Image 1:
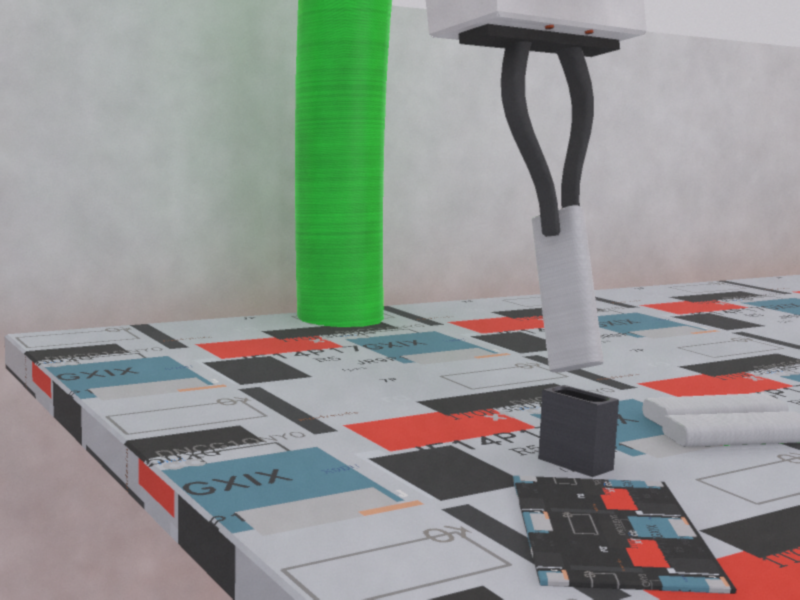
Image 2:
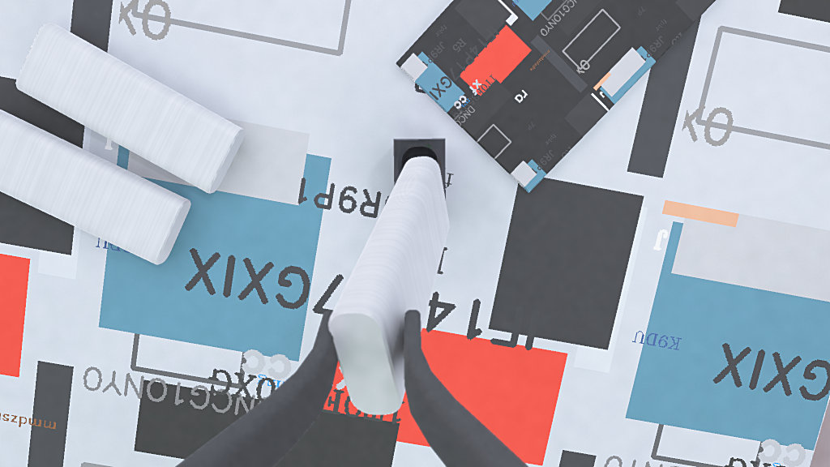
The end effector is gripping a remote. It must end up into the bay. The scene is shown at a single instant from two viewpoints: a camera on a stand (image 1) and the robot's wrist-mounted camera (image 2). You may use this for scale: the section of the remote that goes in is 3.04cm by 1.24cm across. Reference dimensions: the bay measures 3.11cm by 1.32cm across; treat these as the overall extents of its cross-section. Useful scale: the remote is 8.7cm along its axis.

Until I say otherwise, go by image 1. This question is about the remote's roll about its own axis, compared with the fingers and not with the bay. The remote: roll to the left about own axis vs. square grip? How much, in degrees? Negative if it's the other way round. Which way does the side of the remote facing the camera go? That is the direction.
-10
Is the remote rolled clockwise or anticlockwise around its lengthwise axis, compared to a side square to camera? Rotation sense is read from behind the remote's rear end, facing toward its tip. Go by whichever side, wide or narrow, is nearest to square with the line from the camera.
clockwise
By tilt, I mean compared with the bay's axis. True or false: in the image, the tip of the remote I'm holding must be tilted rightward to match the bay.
False
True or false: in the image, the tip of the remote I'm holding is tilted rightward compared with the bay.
True
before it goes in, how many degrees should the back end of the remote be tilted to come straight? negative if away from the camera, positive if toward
+21°
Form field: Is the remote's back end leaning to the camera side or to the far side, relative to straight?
The back end leans 21° to the far side.
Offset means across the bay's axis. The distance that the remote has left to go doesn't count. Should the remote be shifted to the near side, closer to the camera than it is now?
No
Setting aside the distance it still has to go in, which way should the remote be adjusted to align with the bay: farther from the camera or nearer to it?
Farther
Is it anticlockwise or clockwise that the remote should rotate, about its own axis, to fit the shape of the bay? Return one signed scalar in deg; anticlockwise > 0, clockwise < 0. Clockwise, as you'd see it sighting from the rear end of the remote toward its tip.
-8
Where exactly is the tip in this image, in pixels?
(576, 367)
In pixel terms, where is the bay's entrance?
(580, 394)
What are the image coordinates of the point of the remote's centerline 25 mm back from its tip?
(570, 322)
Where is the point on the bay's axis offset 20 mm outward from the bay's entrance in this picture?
(582, 357)
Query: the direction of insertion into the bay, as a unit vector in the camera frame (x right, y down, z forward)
[-0.04, 0.98, 0.17]
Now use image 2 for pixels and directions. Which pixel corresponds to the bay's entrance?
(419, 189)
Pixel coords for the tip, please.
(427, 197)
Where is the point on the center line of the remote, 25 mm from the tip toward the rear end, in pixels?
(414, 232)
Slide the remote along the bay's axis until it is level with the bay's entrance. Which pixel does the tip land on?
(426, 194)
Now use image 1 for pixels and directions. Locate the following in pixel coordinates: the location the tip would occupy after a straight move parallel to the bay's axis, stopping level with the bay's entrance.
(574, 394)
